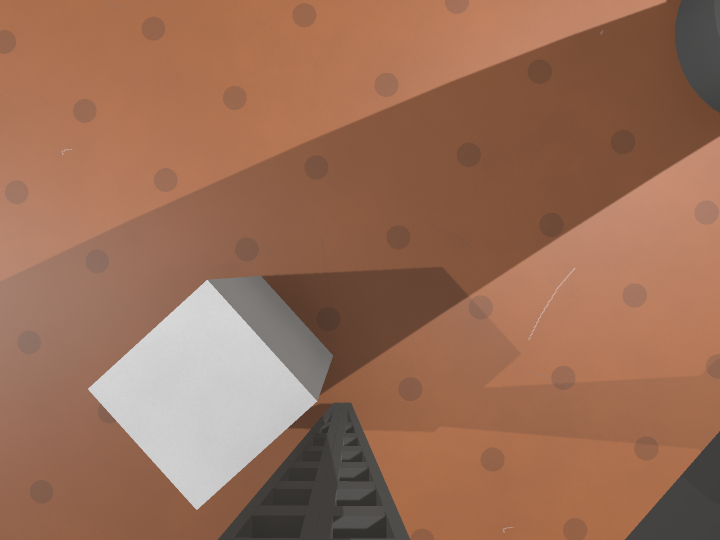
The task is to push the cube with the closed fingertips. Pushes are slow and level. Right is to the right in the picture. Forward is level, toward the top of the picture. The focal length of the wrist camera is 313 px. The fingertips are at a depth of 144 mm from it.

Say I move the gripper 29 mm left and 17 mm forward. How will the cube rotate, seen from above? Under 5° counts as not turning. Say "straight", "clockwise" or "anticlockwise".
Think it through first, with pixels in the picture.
The push goes from [342, 415] to [280, 379].
In the picture, it goes mostly left.
The center of mass is at [235, 368]. Projected to the push's height, it's at [250, 357].
The push's line passes through the center of mass.
Pushing left, through the center of mass, slides it with almost no turn.
Answer: straight

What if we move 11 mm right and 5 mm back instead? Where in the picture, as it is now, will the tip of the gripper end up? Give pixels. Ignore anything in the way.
[365, 427]

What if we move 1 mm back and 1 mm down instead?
[342, 417]
